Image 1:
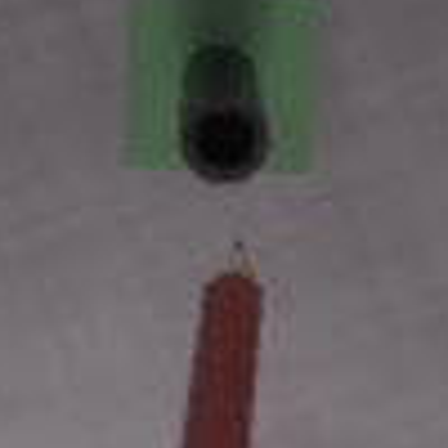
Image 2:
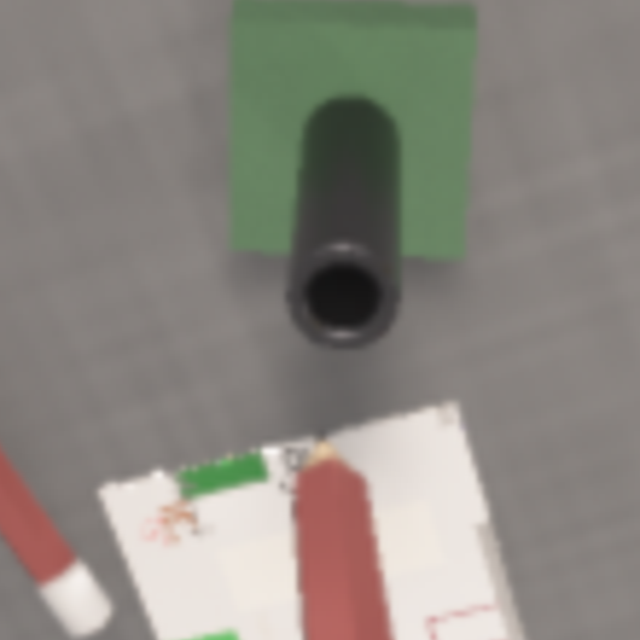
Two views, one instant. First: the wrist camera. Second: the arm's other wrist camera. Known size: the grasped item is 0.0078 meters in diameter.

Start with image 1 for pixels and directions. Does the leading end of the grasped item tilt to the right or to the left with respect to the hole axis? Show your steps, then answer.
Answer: Leading end at (239, 242)
30 mm back along its center line: (225, 361)
If it were straight, that would be at (246, 318)
The difference has a component of 20.0 px to the left
At about 9.39 px/mm, that's 20.0 / 9.39 = 2.1 mm
Its rear end leans asin(2.1 / 30) = 4° that way, so its leading end points to the right
Answer: Right

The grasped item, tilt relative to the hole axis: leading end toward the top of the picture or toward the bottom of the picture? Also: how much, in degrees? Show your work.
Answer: Leading end at (239, 242)
30 mm back along its center line: (225, 361)
If it were straight, that would be at (246, 318)
The difference has a component of 44.3 px toward the bottom of the picture
At about 8.87 px/mm, that's 44.3 / 8.87 = 5.0 mm
Its rear end leans asin(5.0 / 30) = 10° that way, so its leading end points toward the top of the picture
Answer: Up, 10 degrees

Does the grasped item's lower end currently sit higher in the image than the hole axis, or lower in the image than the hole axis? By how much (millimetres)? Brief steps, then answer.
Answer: Leading end at (239, 242), hole at (224, 141)
Gap along the axis ≈ 40.3 mm
Pushed straight in, it lands at (232, 167)
Its miss has a component of 26.2 px toward the bottom of the picture
Scale that way ≈ 6.8 px/mm
Offset = 26.2 / 6.8 = 3.9 mm
Answer: Lower, 3.9 mm
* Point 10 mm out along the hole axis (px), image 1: (225, 157)
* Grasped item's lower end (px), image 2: (322, 440)
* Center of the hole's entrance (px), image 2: (343, 300)
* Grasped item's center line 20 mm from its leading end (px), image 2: (331, 512)
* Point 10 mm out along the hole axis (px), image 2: (341, 339)
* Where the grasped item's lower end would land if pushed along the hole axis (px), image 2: (332, 268)
